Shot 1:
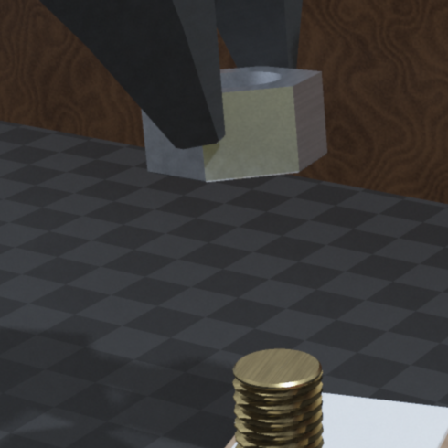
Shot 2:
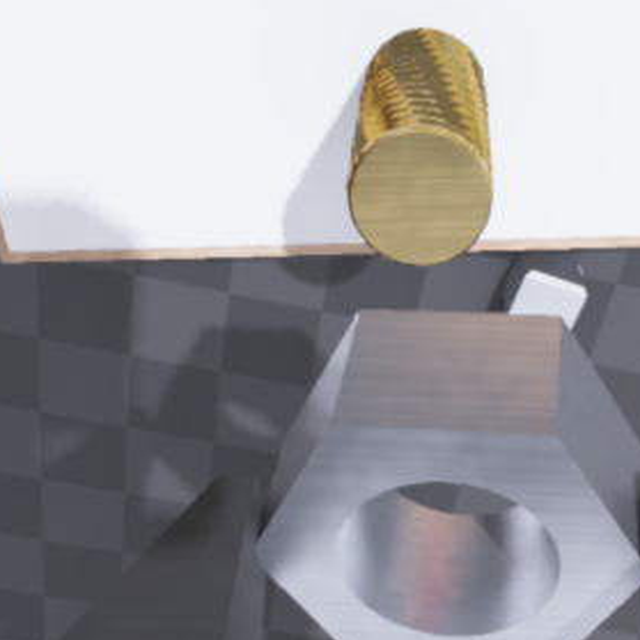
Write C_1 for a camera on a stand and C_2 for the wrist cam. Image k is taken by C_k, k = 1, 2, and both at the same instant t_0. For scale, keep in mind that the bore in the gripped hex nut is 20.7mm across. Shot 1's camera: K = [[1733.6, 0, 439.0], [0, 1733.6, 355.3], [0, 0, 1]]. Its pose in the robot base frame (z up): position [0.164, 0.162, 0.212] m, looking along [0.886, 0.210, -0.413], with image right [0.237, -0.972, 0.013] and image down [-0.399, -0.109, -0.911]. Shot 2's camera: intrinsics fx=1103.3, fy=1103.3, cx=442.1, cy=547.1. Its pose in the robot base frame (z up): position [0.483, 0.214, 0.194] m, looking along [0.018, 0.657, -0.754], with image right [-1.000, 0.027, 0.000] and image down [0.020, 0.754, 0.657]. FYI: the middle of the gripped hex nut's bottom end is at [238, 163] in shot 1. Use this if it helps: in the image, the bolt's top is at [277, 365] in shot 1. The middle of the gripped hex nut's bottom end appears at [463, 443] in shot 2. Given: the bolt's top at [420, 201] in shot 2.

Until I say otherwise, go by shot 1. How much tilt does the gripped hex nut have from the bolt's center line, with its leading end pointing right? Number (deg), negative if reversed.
2.9
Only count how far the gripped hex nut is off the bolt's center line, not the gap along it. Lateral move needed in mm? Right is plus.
7 mm
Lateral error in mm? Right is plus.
-7 mm
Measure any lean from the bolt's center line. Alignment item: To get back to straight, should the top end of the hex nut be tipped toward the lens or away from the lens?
The top end should be tipped 7.1° toward the lens.
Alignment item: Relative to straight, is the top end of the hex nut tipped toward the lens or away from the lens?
The top end is tipped 7.1° away from the lens.
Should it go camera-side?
No.
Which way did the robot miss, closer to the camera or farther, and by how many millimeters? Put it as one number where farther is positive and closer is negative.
-3 mm
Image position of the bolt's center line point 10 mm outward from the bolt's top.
[276, 323]
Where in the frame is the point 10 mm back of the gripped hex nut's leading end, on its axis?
[234, 114]
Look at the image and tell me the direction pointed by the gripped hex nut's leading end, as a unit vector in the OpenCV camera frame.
[0.05, 0.95, 0.30]
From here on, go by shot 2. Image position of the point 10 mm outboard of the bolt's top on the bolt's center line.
[419, 234]
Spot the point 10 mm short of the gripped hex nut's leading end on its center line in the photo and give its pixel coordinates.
[454, 511]
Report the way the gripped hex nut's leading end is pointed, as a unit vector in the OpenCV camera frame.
[0.10, -0.72, 0.69]
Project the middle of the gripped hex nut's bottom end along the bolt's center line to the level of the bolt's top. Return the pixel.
[458, 238]
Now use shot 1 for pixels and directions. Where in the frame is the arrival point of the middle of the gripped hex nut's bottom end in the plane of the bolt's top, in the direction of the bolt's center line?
[246, 372]
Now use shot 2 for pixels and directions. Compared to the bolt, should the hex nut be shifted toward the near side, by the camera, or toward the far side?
Toward the near side, 5 mm.
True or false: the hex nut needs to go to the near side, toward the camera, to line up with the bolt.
True
